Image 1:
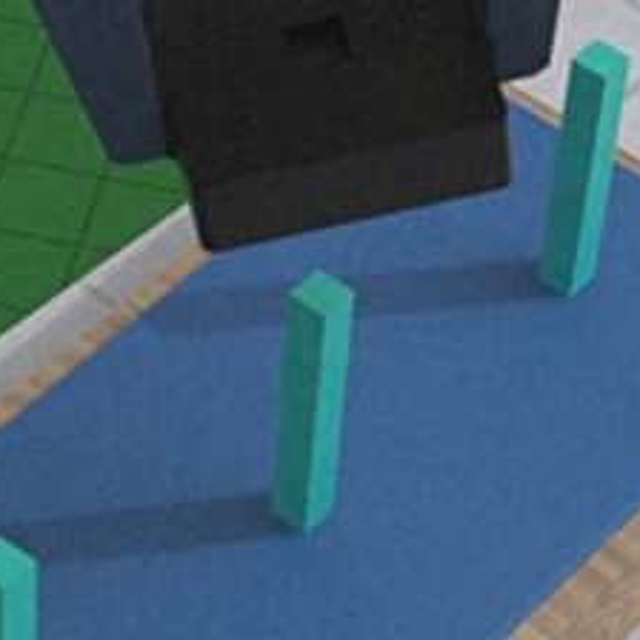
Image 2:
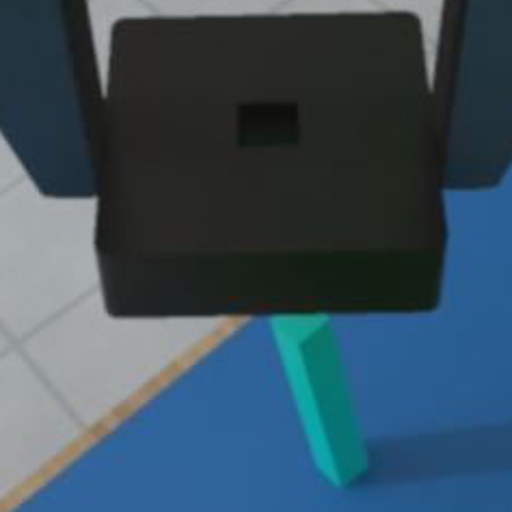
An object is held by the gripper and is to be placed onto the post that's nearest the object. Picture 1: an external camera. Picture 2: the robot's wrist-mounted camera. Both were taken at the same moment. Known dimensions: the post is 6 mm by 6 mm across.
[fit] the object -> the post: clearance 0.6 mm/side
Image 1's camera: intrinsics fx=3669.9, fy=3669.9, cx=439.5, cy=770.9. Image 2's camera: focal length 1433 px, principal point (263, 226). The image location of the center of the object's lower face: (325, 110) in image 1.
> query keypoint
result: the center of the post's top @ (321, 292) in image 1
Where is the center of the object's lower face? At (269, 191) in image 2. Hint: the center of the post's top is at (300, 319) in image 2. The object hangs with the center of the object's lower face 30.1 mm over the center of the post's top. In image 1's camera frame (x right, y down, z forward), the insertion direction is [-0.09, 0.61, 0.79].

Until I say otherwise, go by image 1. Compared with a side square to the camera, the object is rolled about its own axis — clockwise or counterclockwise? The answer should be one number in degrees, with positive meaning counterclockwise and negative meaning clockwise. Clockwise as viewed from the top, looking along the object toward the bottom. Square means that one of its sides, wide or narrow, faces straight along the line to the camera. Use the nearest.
7.2
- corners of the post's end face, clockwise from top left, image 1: (289, 293), (318, 269), (354, 291), (325, 316)
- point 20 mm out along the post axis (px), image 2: (274, 232)
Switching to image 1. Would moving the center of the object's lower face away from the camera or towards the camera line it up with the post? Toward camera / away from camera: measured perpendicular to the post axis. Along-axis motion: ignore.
towards
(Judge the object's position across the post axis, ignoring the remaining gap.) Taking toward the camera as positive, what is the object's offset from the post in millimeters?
-1 mm
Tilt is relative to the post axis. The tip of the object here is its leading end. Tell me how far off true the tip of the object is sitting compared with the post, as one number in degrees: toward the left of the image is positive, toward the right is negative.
-8.8°
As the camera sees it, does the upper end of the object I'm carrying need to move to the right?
Yes
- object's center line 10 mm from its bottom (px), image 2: (268, 134)
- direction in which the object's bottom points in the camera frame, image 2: [0.02, 0.65, 0.76]
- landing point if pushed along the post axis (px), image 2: (308, 327)
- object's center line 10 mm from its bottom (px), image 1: (318, 52)
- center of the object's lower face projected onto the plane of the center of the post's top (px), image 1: (310, 285)
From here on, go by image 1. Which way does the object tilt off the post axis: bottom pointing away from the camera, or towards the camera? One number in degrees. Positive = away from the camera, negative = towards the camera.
4.2
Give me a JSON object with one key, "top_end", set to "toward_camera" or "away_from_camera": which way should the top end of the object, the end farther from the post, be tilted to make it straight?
{"top_end": "away_from_camera"}
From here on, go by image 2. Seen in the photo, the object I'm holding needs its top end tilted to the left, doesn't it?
Yes
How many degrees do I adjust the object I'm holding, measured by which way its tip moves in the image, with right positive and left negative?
9.8°
